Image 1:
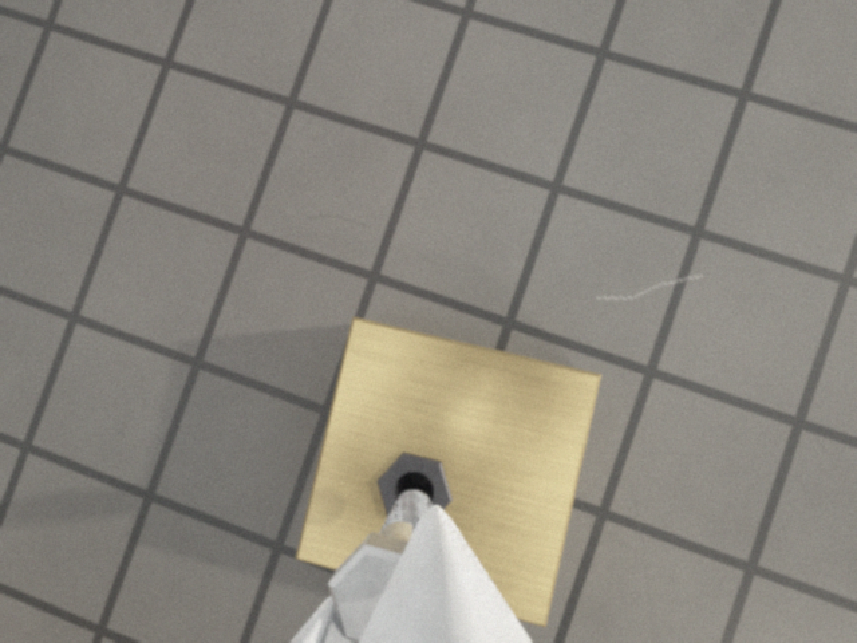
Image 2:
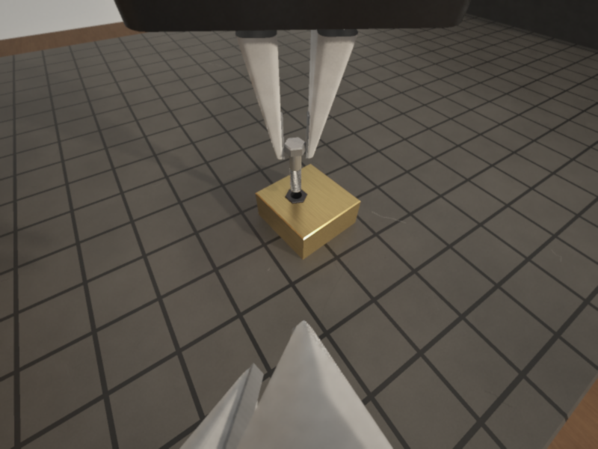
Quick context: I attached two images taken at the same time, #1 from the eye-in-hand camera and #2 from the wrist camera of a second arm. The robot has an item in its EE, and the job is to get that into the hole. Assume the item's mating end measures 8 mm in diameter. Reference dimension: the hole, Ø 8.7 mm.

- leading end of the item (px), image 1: (413, 508)
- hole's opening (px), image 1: (414, 491)
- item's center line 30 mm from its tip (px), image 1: (389, 574)
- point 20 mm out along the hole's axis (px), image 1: (403, 522)
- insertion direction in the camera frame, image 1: [0.07, 0.05, 1.00]
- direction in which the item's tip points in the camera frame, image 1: [0.09, 0.05, 1.00]
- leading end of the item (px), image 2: (295, 188)
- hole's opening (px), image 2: (296, 194)
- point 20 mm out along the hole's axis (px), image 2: (296, 174)
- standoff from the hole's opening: 7.6 mm
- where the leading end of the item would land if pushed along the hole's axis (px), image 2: (295, 196)
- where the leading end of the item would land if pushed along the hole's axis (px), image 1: (416, 498)

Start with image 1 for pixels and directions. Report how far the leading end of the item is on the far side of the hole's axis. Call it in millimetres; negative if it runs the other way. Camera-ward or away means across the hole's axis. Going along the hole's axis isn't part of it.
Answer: 1.1

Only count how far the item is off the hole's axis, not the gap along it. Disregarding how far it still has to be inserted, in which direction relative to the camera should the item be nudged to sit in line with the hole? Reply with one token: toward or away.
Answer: toward

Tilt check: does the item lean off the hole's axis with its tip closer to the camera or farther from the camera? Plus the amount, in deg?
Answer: 0°

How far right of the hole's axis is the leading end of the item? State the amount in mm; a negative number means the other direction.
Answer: 1.0
